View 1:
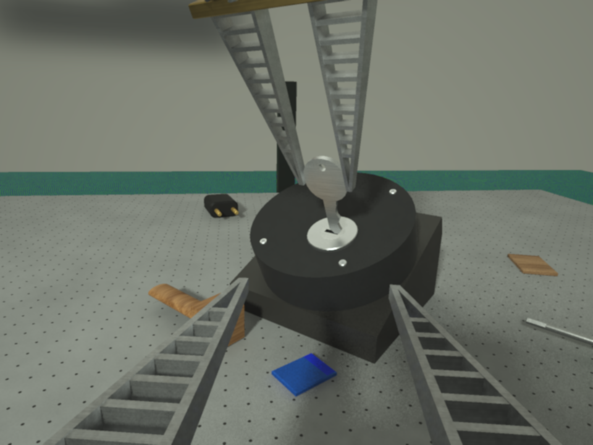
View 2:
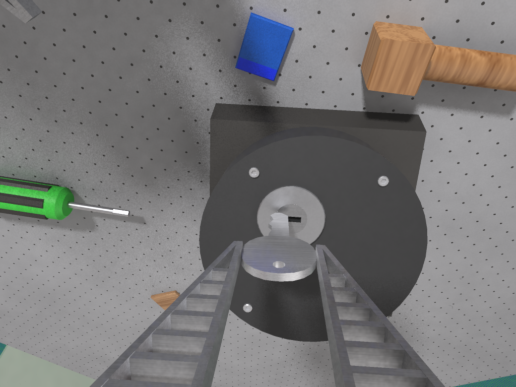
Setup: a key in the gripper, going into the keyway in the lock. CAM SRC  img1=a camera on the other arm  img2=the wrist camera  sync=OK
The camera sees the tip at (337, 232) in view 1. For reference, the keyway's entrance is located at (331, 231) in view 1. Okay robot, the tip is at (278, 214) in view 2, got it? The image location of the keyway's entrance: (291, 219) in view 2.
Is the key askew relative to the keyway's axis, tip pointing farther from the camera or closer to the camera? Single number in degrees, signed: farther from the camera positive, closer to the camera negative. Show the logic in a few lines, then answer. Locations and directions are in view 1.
If it were straight, the key would be seen about 51° from end-on
It's seen about 54° from end-on
Its back end leans 54 - 51 = 3° farther from the camera, so its tip points closer to the camera
Answer: -3

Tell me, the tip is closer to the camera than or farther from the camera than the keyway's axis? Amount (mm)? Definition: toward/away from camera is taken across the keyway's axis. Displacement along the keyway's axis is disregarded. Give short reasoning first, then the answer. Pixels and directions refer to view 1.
View 1: tip at (337, 232), keyway at (331, 231)
View 2: tip at (278, 214), keyway at (291, 219)
Let g be the gap along the axis, d the offset away from view 1's camera, and s the offset to the right in view 1
s ≈ 2.9 mm
In view 1 it looks -1.1 mm out along the axis: 0.78 g + 0.62 d = -1.1
In view 2 it looks -5.4 mm across the axis (right is positive): 0.5 d - 0.86 s = -5.4
Solving: g = 3.2 mm, d = -5.8 mm
Answer: 5.8 mm closer
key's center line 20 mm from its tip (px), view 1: (331, 203)
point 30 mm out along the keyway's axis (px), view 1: (322, 189)
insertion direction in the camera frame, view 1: [0.22, 0.78, 0.59]
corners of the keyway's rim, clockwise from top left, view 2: (281, 215), (301, 217), (300, 222), (280, 221)
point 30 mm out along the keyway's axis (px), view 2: (292, 250)
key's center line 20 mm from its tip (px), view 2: (278, 235)
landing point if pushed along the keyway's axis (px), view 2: (278, 212)
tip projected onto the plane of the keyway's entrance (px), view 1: (338, 237)
